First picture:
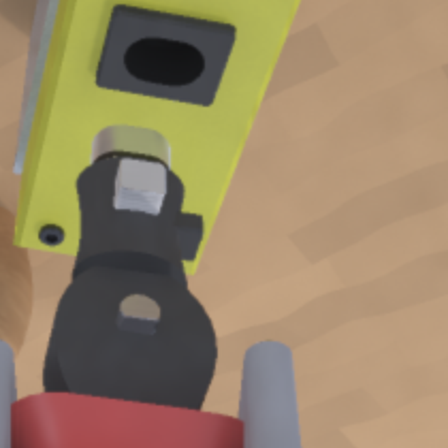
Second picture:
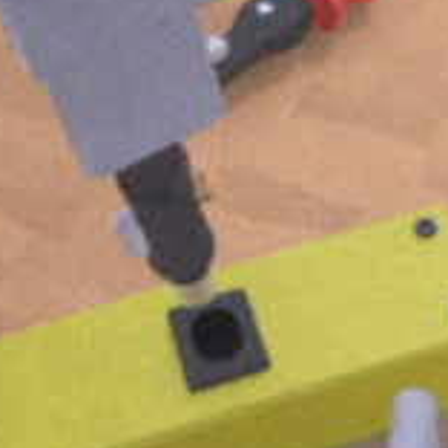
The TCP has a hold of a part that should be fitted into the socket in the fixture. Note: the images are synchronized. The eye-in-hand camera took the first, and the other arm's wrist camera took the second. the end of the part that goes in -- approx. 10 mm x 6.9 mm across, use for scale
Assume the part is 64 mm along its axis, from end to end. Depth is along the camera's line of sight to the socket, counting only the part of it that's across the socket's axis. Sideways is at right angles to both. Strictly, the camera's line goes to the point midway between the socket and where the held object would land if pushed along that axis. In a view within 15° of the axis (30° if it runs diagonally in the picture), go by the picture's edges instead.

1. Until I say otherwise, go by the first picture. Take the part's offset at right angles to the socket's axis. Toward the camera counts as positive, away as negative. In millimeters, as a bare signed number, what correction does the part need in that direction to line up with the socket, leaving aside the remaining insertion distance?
-2

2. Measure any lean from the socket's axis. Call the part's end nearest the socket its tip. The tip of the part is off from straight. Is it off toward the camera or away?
away

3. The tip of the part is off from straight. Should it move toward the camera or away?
toward

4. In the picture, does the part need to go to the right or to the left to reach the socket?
It needs to go to the right.

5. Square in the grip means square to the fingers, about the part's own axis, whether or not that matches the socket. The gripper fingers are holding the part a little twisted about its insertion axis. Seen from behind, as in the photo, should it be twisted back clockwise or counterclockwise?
Counterclockwise
